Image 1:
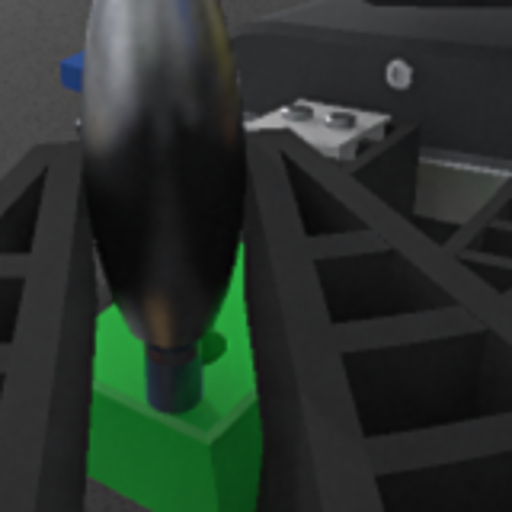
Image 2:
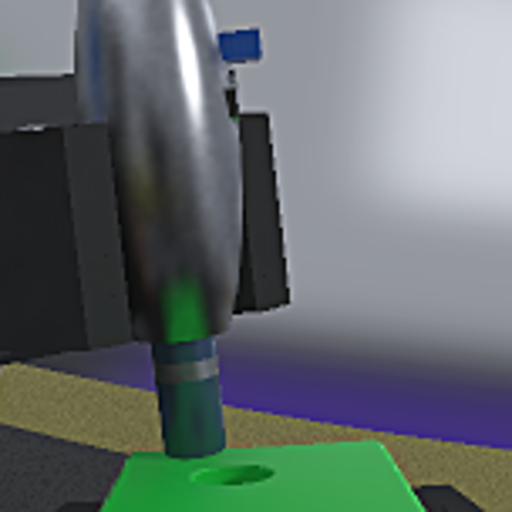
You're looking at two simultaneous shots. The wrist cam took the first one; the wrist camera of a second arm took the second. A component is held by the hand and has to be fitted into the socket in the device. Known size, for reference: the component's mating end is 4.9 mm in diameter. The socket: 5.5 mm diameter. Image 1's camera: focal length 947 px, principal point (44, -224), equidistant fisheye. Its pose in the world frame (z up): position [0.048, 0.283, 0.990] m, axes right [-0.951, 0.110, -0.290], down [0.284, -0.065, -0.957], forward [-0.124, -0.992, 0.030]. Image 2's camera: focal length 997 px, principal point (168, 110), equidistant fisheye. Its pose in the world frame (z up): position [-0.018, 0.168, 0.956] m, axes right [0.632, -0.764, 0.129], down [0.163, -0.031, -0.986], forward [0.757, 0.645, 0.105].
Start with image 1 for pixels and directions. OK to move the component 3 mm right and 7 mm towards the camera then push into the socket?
No. That move goes the wrong way. Tilt the component's tail end 5° left, pivoting on its tip. Move the component 3 mm right and 7 mm away from the camera. Then guide it straight in.
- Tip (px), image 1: (174, 396)
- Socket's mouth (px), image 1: (197, 346)
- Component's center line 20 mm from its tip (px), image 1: (166, 213)
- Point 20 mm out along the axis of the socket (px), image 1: (172, 170)
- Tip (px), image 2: (195, 450)
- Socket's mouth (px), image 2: (232, 474)
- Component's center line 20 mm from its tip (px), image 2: (165, 196)
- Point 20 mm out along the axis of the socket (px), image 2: (218, 194)
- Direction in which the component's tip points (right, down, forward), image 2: [0.12, 0.99, -0.07]
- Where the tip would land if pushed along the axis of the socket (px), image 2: (195, 454)
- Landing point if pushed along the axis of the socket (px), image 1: (174, 399)
